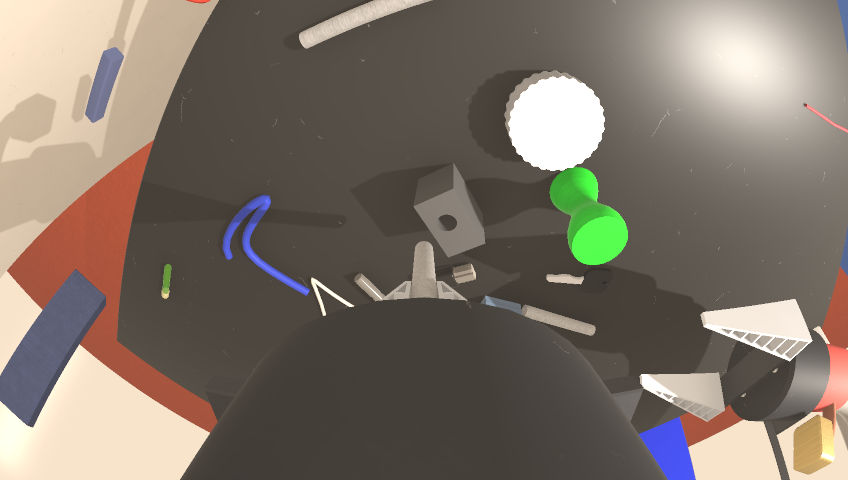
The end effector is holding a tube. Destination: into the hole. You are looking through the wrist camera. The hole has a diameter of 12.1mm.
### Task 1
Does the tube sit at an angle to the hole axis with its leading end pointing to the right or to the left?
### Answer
left

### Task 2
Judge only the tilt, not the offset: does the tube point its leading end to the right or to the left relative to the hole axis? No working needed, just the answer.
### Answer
left

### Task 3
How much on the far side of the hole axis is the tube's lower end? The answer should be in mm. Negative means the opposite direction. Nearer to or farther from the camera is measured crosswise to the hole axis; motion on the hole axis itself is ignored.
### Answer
11

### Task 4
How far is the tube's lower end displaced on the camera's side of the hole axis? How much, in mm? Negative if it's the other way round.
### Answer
-11

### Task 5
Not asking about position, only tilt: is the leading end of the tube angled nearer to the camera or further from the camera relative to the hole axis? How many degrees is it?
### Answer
further, 24°

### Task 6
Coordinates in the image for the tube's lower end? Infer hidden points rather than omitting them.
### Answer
[423, 249]

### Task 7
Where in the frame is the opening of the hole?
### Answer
[446, 223]

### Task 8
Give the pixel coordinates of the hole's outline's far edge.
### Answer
[446, 231]

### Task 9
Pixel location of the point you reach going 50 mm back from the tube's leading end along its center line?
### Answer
[423, 281]

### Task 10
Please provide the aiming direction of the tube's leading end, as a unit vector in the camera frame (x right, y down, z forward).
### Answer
[0.00, -0.25, 0.97]

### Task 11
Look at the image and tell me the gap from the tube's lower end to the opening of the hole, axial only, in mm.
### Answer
13 mm

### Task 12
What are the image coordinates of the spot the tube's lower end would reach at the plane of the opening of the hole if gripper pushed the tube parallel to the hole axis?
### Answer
[425, 236]
